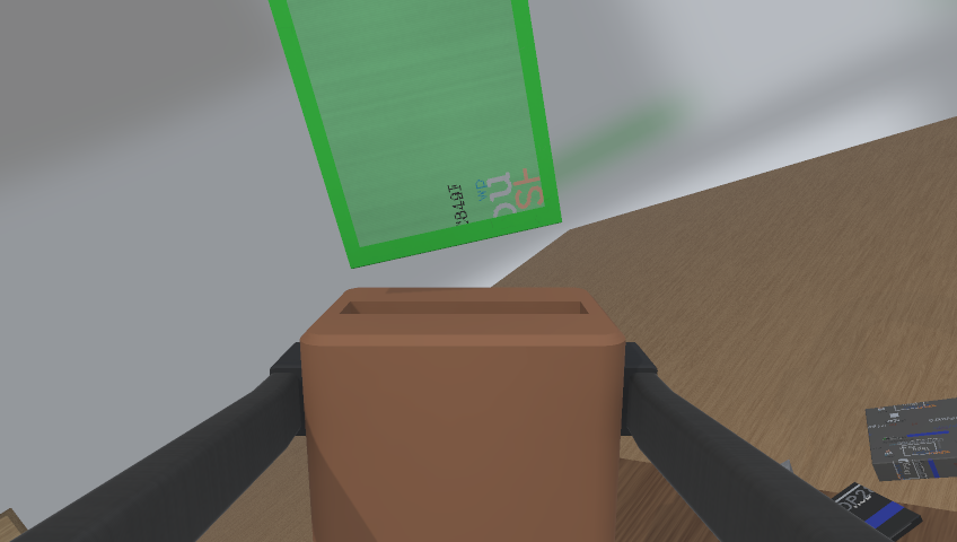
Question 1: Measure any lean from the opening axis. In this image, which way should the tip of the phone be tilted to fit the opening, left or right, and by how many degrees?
Left, 11.9 degrees

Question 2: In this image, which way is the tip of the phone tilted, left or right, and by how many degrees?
Right, 11.9 degrees

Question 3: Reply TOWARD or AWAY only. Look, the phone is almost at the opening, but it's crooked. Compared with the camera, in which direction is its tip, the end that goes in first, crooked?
AWAY

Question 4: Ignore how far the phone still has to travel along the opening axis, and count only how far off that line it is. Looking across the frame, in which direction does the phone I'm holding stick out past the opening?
To the left.

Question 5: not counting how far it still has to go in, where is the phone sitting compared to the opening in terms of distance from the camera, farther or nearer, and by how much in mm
farther, 9.2 mm
